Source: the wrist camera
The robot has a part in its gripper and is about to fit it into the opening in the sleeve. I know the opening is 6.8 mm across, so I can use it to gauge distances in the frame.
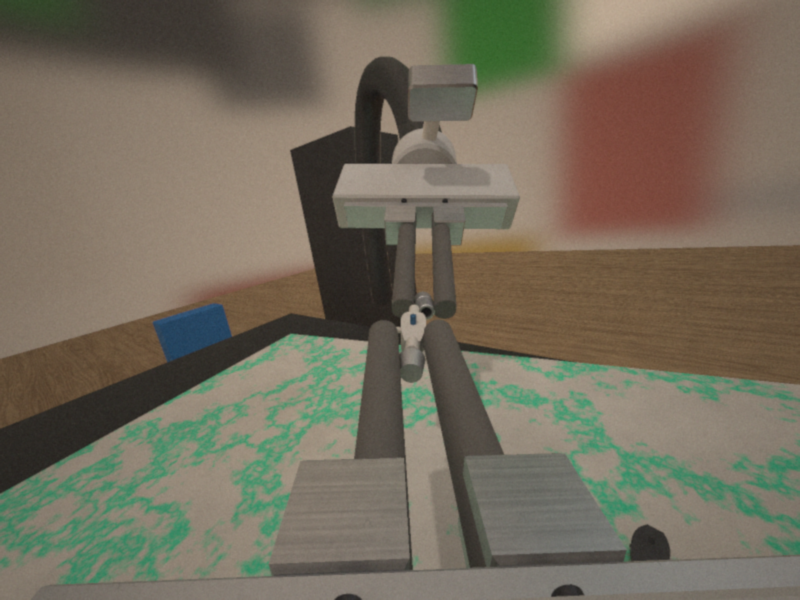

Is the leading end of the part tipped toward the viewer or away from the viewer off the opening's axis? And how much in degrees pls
5° toward

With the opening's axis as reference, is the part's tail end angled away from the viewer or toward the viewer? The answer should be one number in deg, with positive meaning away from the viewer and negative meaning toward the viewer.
5

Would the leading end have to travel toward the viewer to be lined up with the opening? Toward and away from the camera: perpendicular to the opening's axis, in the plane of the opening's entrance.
No

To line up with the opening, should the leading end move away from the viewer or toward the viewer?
Away

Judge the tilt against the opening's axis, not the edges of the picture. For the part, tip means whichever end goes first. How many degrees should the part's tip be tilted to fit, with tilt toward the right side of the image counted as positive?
-6°
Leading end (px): (414, 309)
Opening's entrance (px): (426, 312)
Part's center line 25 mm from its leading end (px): (413, 329)
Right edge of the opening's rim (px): (431, 311)
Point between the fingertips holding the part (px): (410, 337)
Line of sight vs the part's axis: 25°
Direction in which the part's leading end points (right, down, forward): [0.07, -0.38, 0.92]
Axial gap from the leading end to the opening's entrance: 0.9 mm
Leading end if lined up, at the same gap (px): (426, 312)
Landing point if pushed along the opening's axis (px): (414, 308)
